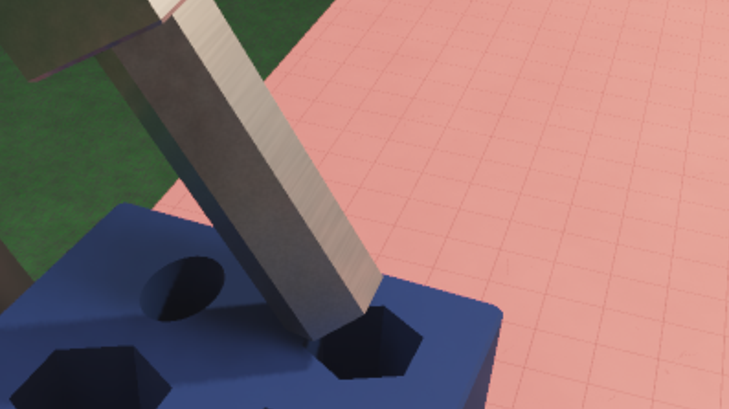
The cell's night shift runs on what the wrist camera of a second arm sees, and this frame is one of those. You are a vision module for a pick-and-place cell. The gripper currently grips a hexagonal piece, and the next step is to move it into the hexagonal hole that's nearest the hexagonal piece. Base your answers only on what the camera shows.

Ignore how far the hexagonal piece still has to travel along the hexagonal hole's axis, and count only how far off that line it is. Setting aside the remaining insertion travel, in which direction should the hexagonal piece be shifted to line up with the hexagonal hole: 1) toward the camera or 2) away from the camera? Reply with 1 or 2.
1
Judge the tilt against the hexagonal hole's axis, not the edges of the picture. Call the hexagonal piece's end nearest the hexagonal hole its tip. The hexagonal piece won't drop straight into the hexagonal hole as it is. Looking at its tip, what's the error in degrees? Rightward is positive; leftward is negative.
+32°
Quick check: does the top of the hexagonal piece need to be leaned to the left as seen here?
No.
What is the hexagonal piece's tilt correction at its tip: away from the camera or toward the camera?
The tip needs 5° away from the camera.
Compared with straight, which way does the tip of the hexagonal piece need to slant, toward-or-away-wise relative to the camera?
Away from the camera
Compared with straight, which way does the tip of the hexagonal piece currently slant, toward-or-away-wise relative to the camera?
Toward the camera
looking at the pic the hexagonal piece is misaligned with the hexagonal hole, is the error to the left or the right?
to the left
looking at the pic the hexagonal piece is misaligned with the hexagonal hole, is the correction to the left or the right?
to the right
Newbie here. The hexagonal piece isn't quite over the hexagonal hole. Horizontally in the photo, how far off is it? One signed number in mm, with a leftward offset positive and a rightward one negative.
+7.2 mm
